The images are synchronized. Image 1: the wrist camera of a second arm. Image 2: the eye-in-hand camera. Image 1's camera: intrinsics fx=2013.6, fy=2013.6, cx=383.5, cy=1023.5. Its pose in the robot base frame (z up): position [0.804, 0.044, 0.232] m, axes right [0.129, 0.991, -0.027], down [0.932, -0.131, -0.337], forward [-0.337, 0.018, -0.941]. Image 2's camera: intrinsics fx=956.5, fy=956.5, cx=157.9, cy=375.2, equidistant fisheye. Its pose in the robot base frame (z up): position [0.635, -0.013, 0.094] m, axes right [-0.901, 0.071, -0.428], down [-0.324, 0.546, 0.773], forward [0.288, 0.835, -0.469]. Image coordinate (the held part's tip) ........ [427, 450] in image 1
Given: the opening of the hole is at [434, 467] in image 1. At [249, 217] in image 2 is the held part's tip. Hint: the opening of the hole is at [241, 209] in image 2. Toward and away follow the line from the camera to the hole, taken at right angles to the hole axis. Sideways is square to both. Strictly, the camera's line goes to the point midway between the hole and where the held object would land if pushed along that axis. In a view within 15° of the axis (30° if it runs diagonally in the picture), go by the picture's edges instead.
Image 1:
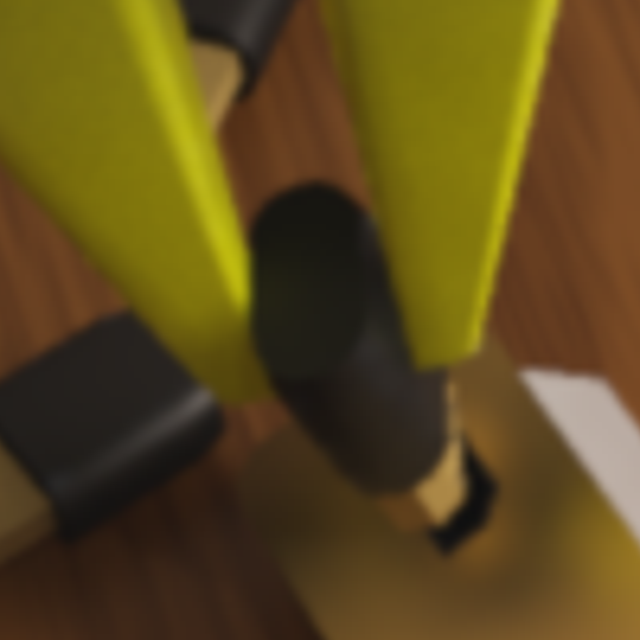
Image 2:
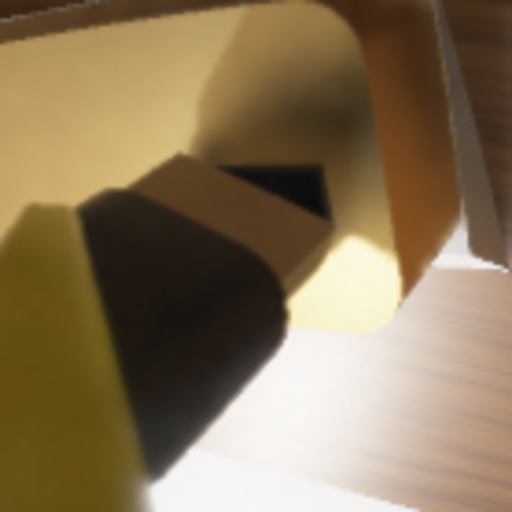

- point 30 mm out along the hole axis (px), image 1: [349, 348]
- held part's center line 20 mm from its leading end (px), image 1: [372, 373]
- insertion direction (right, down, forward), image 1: [0.32, 0.16, 0.93]
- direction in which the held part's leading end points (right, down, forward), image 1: [0.32, 0.16, 0.93]
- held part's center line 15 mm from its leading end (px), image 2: [175, 279]
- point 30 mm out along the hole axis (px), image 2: [75, 346]
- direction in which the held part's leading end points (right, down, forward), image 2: [0.54, -0.51, 0.67]
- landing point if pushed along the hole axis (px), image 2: [254, 213]
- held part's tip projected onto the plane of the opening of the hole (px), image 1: [430, 455]
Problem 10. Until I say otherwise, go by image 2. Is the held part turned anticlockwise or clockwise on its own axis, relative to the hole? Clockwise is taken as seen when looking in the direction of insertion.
clockwise
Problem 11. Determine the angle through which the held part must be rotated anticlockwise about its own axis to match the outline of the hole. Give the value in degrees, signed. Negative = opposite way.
27
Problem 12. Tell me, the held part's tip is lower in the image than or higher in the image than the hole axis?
lower
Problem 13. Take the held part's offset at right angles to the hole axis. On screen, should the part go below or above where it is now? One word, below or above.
above
